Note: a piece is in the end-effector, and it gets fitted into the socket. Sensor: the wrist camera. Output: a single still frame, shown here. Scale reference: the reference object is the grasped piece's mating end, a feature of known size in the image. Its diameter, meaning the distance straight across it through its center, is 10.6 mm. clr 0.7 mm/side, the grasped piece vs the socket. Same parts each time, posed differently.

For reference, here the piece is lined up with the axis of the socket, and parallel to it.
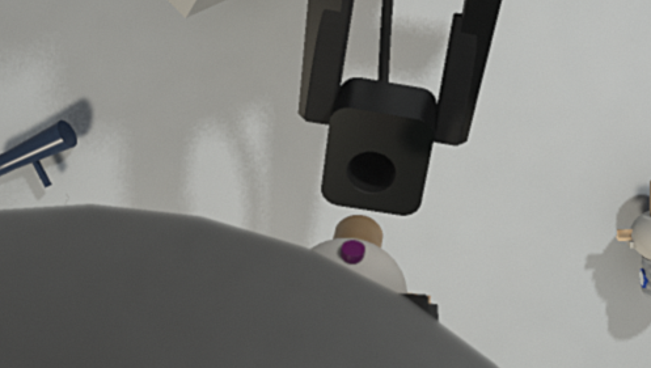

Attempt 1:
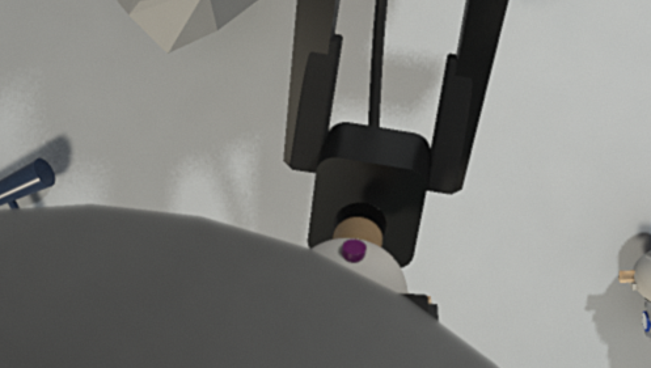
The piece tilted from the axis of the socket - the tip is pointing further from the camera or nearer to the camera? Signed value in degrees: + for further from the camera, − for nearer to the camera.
2

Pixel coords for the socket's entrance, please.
[360, 224]

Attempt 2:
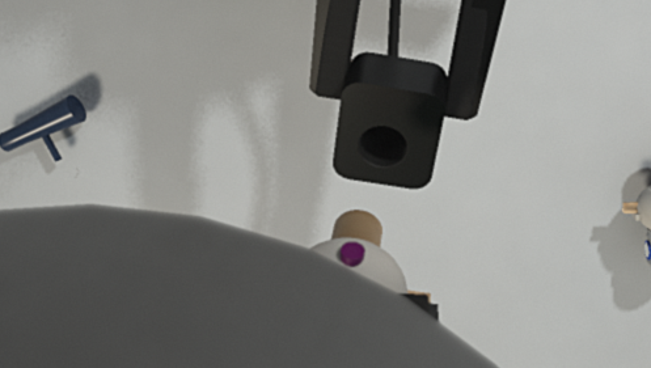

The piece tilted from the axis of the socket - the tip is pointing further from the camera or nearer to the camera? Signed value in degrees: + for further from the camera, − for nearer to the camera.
-2

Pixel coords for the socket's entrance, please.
[382, 146]

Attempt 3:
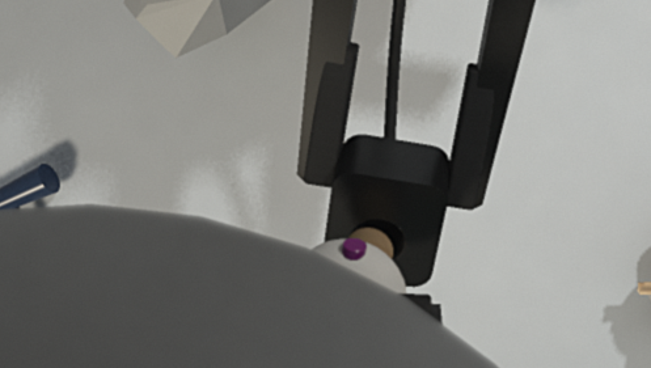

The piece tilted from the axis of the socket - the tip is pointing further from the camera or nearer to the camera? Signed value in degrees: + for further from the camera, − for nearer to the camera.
8

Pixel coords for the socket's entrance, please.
[377, 241]

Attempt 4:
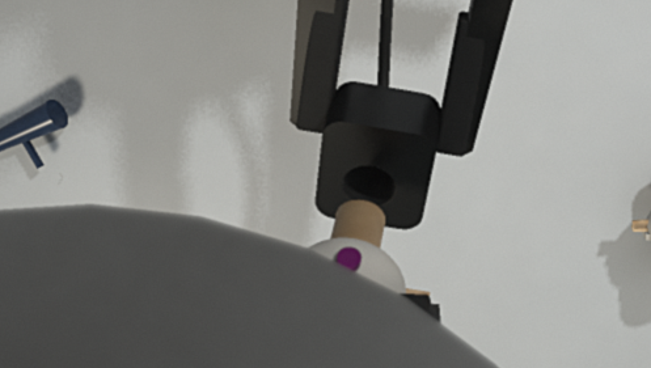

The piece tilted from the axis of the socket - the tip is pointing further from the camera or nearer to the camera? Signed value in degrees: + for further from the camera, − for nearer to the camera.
-7

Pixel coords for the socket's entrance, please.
[368, 187]
